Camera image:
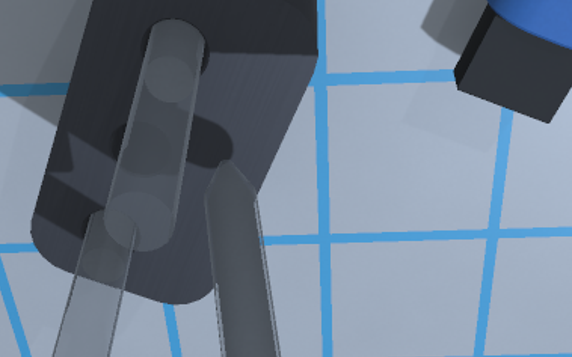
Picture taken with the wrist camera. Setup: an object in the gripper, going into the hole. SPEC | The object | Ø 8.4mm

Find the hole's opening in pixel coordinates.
(140, 149)
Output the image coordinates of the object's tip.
(226, 164)
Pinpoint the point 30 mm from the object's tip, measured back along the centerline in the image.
(244, 306)
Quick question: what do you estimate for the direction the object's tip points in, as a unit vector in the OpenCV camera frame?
[-0.13, -0.84, 0.53]
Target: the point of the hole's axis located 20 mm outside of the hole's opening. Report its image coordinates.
(124, 218)
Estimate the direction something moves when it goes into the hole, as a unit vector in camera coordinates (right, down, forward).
[0.00, -0.71, 0.70]
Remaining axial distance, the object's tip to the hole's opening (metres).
0.0028 m
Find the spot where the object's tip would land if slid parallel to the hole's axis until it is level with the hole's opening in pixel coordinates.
(227, 155)
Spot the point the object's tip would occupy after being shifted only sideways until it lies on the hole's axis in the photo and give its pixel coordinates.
(138, 158)
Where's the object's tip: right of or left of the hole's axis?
right
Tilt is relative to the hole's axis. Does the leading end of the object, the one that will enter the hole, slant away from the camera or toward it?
toward
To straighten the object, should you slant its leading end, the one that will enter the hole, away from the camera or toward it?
away
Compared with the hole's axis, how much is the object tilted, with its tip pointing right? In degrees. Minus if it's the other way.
-10
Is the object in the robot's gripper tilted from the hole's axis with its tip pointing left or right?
left
